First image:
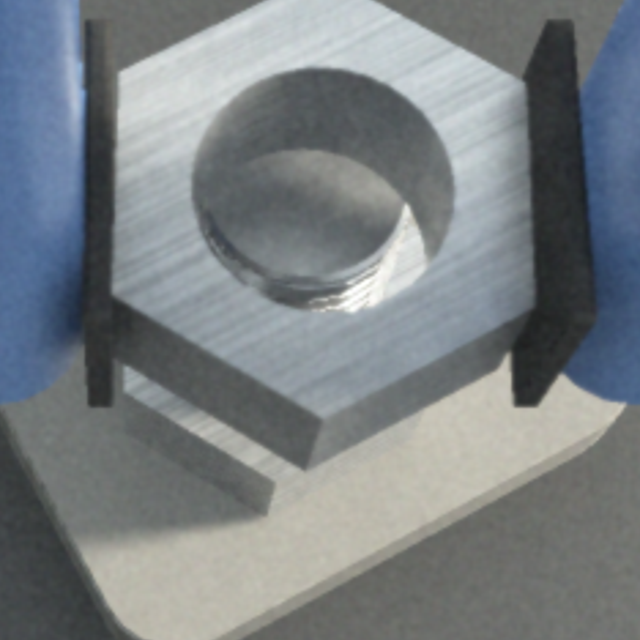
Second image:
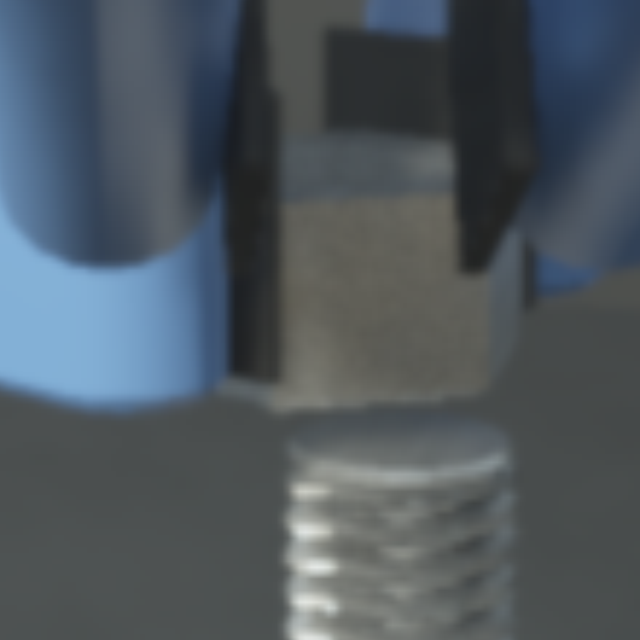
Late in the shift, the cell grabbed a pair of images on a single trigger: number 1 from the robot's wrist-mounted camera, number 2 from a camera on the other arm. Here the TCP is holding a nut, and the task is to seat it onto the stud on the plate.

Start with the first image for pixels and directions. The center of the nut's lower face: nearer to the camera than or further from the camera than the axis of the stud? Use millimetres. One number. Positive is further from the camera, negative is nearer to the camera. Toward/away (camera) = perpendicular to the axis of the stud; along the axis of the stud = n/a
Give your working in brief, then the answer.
The first image: lower end at (305, 260), stud at (306, 180)
The second image: lower end at (321, 355), stud at (400, 439)
Let g be the gap along the axis, d the offset away from the first image's camera, and s the offset to the right in the first image
s ≈ 1.2 mm
In the first image it looks -5.3 mm out along the axis: 0.38 g + 0.93 d - 0.01 s = -5.3
In the second image it looks 5.7 mm out along the axis: 0.96 g - 0.22 d - 0.17 s = 5.7
Solving: g = 4.4 mm, d = -7.5 mm
Answer: -7.5
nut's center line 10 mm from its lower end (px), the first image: (317, 207)
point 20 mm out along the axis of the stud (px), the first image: (331, 61)
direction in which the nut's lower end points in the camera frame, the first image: [0.00, 0.35, 0.94]
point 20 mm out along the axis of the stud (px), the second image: (401, 149)
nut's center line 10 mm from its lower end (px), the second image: (321, 215)
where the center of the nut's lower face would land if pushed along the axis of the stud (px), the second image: (321, 416)
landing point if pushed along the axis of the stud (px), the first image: (300, 281)
